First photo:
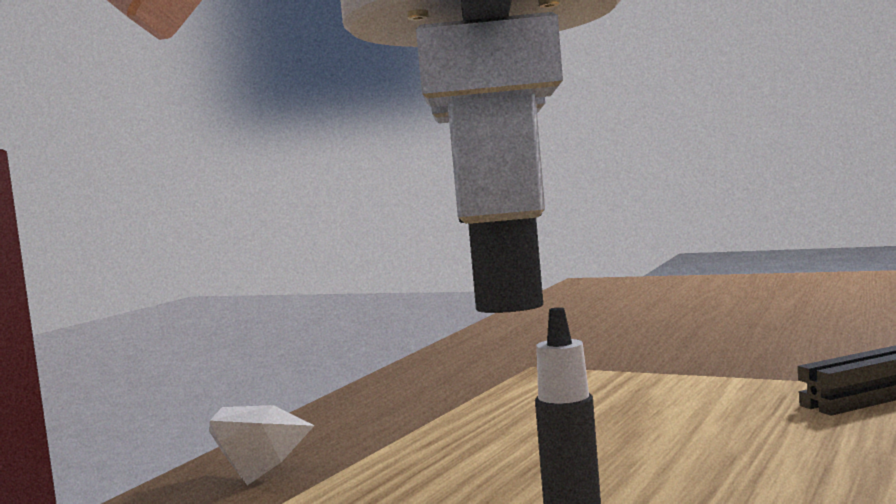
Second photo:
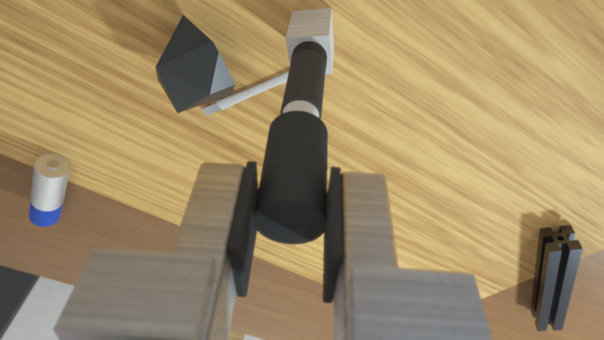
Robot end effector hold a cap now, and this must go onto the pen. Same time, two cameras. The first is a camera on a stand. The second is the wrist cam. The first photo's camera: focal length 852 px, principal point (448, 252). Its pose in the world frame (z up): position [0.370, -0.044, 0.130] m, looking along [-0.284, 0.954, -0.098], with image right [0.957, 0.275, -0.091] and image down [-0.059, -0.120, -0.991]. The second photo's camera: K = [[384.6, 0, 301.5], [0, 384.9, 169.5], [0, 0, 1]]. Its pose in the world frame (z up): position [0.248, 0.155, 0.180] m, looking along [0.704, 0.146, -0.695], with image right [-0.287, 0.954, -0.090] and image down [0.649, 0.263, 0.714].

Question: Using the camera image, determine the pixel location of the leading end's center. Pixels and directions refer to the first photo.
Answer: (509, 307)
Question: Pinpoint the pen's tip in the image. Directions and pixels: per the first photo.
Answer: (556, 308)
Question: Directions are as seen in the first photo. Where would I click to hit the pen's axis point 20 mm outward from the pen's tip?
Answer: (550, 231)
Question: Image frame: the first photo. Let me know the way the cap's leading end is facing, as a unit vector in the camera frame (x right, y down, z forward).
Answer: [0.09, 0.99, 0.06]
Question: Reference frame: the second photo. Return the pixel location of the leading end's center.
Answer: (298, 133)
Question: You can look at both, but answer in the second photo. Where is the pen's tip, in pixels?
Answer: (294, 159)
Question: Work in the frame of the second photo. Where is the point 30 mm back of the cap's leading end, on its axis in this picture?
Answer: (290, 214)
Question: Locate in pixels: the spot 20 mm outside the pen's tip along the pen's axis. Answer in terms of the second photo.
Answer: (286, 208)
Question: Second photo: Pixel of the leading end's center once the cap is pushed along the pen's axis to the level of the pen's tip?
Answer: (298, 131)
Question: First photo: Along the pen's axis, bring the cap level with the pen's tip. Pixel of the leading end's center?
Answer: (510, 312)
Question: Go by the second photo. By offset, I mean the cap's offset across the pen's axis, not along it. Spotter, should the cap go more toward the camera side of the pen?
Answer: No
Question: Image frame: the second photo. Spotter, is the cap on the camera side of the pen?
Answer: Yes
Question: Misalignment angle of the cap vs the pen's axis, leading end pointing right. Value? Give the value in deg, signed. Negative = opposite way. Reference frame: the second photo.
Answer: -2
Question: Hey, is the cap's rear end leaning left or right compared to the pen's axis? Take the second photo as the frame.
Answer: right
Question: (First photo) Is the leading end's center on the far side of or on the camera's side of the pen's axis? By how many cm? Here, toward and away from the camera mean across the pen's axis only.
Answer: far side, 0.04 cm
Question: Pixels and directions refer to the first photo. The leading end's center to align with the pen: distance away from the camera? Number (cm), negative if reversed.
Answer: -0.04
